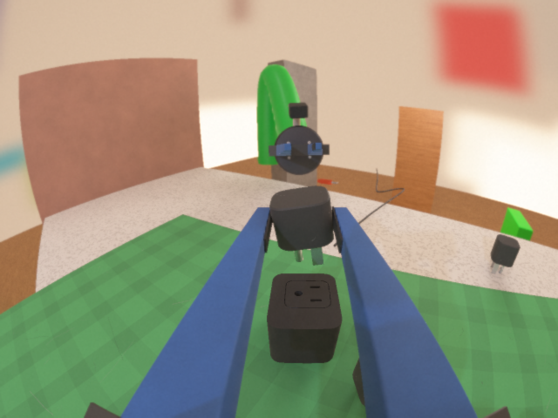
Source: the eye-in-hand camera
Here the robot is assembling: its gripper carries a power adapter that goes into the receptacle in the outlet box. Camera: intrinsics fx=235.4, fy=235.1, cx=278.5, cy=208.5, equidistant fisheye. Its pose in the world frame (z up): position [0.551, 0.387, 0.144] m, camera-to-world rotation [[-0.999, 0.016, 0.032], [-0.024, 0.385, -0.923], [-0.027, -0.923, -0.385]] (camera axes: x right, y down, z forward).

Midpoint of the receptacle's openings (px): [307, 293]
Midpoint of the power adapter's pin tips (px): [309, 259]
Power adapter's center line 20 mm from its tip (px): [304, 230]
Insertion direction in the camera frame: [0.03, 0.92, 0.38]
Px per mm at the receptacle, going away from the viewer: 1.0
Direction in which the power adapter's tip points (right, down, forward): [0.19, 0.90, 0.40]
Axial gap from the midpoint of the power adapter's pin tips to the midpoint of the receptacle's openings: 24 mm
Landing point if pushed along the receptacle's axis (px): [307, 287]
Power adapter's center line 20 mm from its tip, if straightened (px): [310, 229]
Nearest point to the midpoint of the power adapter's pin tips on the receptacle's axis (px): [309, 264]
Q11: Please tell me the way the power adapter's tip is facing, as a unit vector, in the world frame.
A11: [-0.16, -0.03, -0.99]
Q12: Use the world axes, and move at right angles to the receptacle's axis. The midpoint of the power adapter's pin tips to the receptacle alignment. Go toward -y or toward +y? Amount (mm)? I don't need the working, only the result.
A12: 5 mm +y
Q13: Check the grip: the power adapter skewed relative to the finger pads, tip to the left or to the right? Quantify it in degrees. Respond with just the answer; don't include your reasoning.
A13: 9° right
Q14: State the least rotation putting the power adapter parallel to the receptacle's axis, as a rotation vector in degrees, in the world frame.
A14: [2, -9, 0]
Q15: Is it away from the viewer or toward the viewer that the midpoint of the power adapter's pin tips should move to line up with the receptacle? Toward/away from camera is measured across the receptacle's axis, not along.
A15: Toward
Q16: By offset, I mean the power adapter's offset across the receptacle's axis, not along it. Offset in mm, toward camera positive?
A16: -5 mm
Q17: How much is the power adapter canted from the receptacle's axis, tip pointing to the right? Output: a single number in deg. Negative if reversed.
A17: 9
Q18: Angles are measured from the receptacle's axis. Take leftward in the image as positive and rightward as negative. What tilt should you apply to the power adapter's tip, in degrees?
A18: 9°
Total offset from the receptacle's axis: 5 mm
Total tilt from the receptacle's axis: 9°
